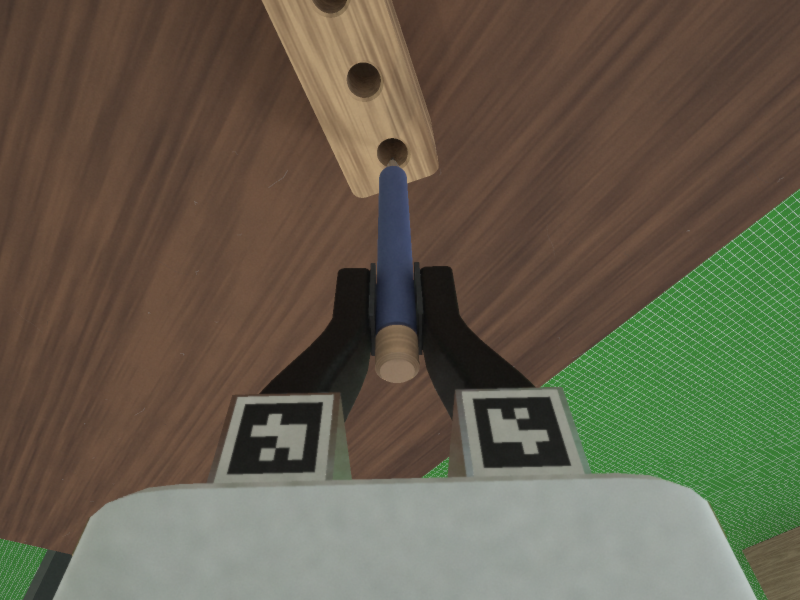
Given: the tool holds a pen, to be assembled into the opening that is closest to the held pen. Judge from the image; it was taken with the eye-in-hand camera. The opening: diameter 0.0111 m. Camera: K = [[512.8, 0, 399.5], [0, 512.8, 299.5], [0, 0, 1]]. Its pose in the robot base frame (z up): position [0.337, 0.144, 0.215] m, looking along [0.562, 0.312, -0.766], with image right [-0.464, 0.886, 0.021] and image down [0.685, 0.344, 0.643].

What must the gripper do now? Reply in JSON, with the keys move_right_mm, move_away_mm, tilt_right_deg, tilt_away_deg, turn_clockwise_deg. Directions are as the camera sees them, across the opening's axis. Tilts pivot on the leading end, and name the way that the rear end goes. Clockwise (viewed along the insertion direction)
{"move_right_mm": 0.0, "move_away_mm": 1.0, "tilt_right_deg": 0, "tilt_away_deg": 0, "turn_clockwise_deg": 0}
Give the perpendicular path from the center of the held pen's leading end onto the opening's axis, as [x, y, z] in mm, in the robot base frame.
[0.9, 0.4, 0.0]
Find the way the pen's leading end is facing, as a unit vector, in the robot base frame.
[0.00, 0.00, -1.00]
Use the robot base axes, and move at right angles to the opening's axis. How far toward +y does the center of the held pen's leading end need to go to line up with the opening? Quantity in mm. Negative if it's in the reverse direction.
0.4
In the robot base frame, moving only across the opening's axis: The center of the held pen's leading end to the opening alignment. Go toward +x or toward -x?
+x
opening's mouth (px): (392, 154)
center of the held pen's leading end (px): (392, 158)
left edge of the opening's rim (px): (376, 154)
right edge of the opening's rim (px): (407, 154)
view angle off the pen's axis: 25°
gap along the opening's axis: 5.8 mm
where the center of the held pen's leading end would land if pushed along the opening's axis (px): (392, 151)
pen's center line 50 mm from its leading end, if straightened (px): (394, 238)
